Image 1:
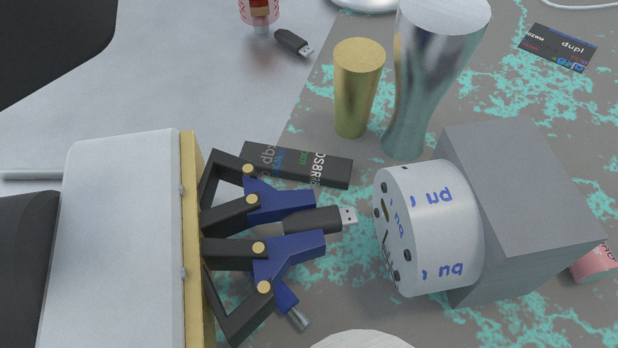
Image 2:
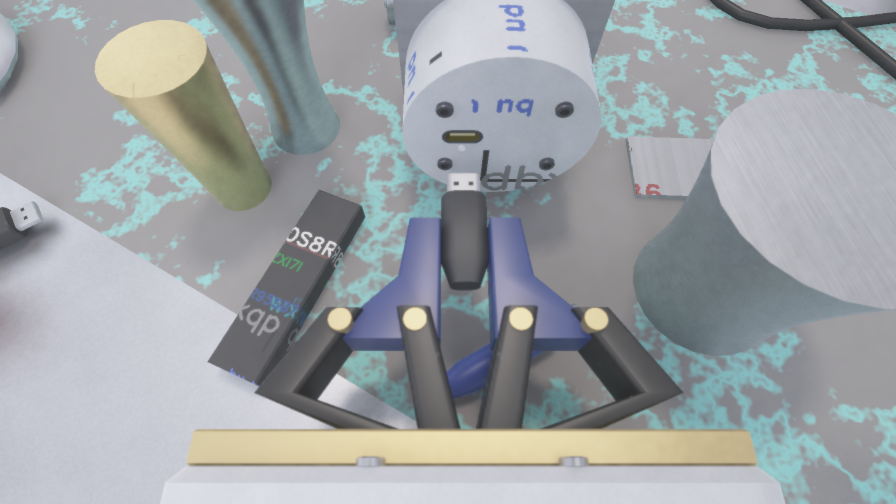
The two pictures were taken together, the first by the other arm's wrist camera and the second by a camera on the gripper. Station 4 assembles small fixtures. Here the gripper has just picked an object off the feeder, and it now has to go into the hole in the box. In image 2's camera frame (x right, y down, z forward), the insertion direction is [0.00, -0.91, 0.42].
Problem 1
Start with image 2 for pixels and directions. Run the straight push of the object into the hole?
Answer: Yes. It's lined up and straight, so slide it straight in.
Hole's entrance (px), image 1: [384, 210]
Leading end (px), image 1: [356, 215]
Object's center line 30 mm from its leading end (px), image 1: [284, 227]
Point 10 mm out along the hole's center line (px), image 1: [361, 214]
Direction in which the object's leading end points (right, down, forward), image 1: [0.98, -0.16, 0.11]
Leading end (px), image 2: [463, 175]
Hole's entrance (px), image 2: [462, 136]
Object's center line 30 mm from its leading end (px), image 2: [465, 284]
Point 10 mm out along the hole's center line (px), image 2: [463, 167]
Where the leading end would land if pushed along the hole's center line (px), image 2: [462, 136]
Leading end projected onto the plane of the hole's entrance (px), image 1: [384, 210]
